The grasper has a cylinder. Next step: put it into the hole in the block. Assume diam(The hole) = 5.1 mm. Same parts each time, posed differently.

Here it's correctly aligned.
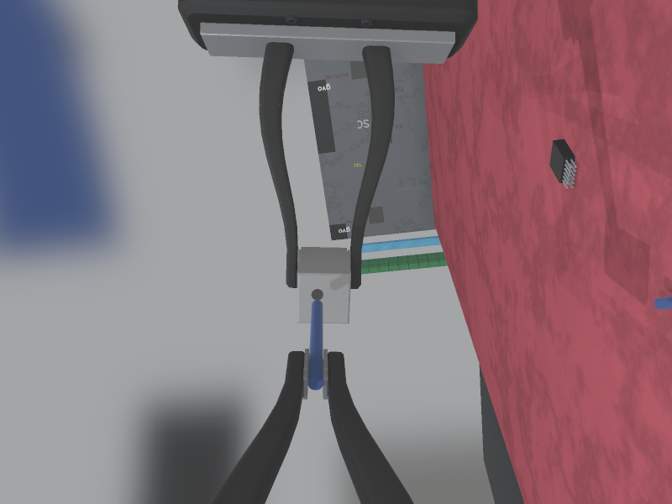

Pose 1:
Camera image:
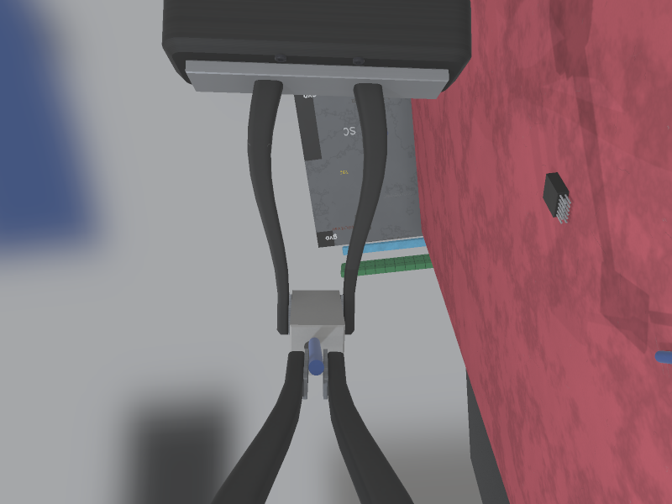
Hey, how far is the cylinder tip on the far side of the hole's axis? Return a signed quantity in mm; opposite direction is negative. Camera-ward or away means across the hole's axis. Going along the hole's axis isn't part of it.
-2.3
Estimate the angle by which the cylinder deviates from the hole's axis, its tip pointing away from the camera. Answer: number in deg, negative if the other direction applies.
+20
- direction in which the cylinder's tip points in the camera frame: [-0.05, 0.06, 1.00]
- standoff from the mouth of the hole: 1.4 mm

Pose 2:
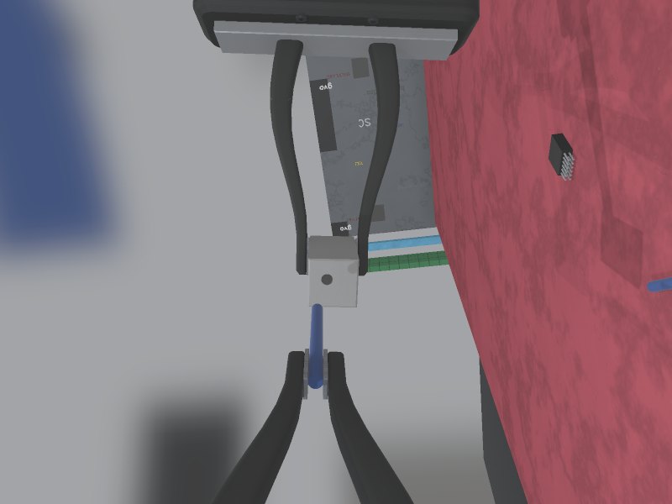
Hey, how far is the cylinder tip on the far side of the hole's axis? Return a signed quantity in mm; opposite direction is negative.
+3.9
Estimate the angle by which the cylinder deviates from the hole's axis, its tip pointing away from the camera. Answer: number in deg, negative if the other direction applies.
+2
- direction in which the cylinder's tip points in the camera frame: [-0.03, -0.25, 0.97]
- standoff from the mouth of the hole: 23.0 mm

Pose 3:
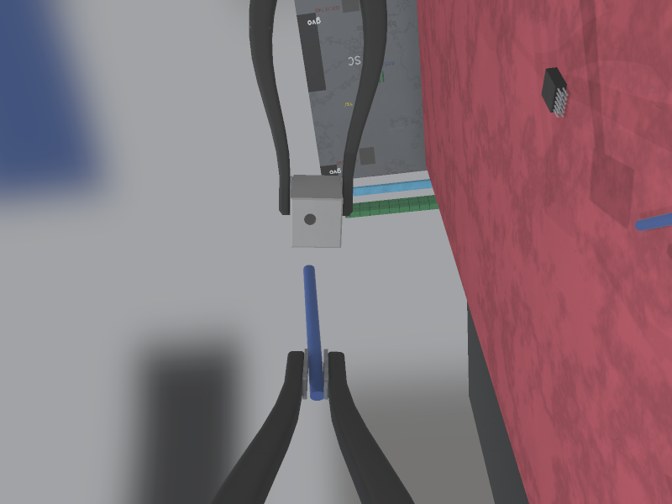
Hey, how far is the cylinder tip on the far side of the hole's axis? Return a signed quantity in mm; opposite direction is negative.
+9.9
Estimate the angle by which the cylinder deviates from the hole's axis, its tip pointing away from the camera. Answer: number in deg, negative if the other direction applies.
-15
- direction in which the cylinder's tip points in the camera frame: [-0.08, -0.61, 0.79]
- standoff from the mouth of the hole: 29.0 mm

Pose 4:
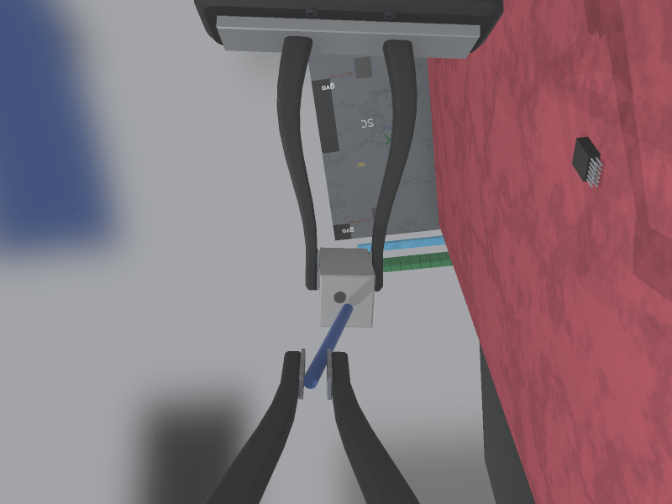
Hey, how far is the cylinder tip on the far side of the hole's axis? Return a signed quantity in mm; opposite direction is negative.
+3.3
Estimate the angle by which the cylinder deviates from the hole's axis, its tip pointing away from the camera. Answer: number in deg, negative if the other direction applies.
+3
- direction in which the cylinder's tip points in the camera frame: [0.21, -0.26, 0.94]
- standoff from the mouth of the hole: 4.5 mm

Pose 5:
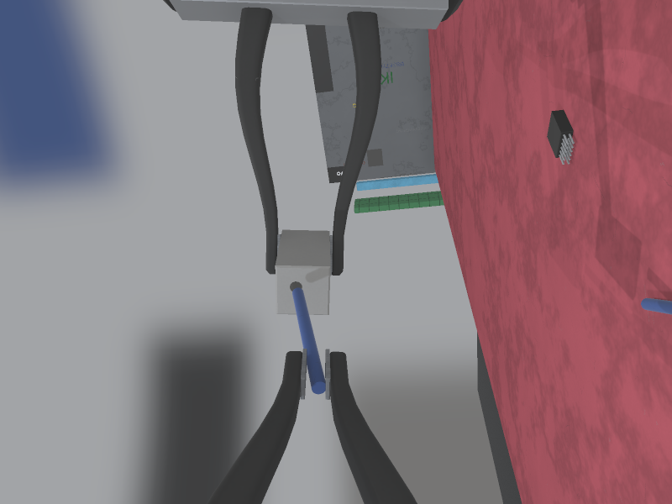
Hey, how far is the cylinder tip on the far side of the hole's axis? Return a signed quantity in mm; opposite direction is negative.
-1.5
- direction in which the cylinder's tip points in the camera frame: [-0.17, -0.40, 0.90]
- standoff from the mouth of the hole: 7.3 mm

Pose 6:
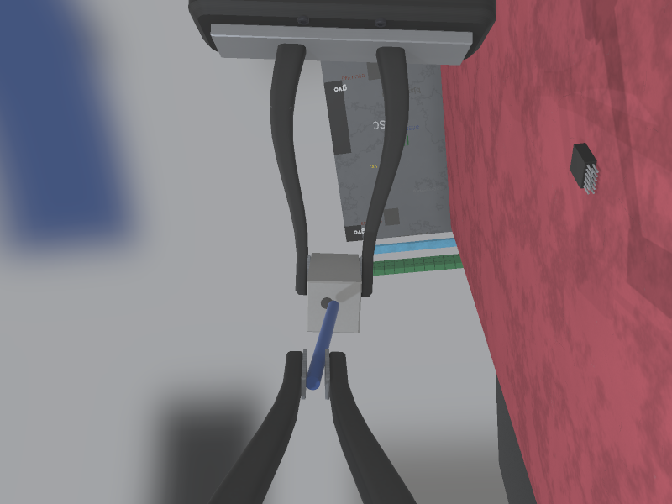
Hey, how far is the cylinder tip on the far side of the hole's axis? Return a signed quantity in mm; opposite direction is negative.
-1.0
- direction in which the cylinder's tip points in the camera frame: [0.10, -0.28, 0.95]
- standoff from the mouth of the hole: 4.7 mm

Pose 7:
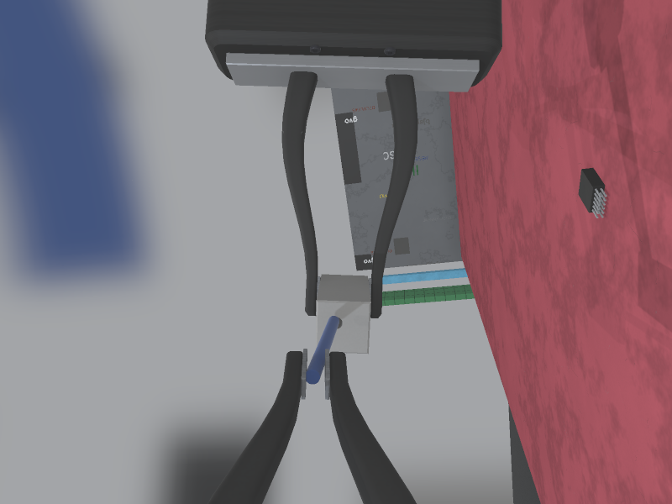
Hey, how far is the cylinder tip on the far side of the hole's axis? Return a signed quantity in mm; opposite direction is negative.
-2.3
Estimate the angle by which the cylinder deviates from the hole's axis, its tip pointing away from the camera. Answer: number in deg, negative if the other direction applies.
+5
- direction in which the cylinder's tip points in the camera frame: [0.10, -0.14, 0.98]
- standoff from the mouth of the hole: 4.0 mm
